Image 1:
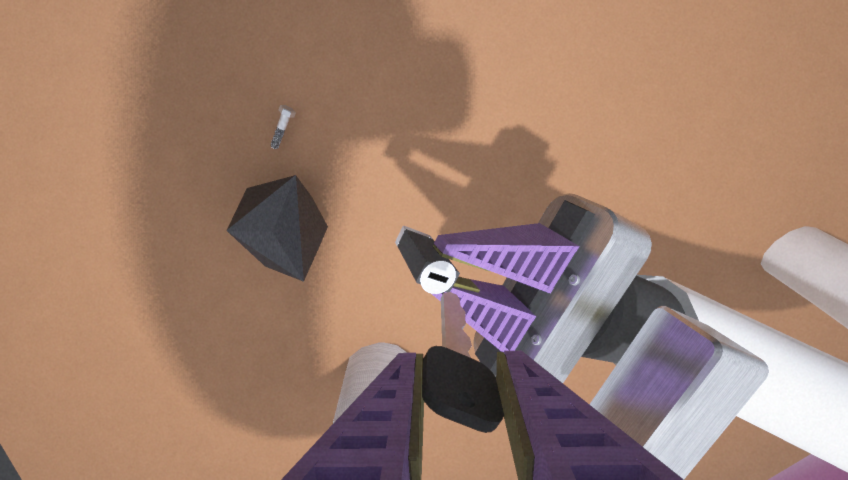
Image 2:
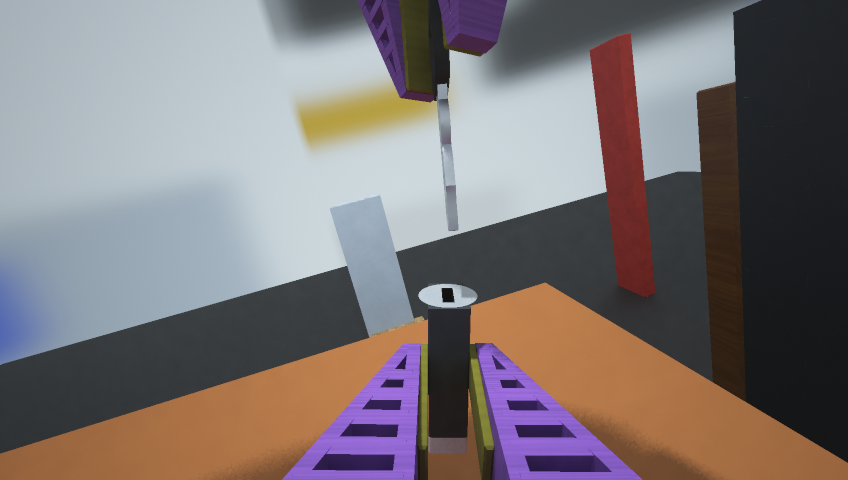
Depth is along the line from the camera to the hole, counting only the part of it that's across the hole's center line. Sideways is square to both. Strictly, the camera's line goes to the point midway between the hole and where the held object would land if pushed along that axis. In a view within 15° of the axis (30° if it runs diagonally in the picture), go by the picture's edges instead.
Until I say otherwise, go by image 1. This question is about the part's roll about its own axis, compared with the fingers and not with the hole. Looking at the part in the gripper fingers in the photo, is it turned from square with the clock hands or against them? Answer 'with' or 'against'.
with
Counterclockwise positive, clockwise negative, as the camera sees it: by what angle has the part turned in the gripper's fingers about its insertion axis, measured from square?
-28°
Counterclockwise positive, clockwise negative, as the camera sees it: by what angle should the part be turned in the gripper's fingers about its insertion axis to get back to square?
28°
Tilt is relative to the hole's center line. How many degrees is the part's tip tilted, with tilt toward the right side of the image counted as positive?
13°
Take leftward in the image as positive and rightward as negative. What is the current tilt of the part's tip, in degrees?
-13°
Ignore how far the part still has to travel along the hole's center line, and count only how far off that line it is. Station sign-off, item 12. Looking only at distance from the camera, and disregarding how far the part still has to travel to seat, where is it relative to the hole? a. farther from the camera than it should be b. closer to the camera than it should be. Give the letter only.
b
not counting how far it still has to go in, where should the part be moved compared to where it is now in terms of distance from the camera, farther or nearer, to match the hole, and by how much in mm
farther, 1.2 mm
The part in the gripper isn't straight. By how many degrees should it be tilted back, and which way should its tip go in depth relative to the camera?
12°, tip toward the camera
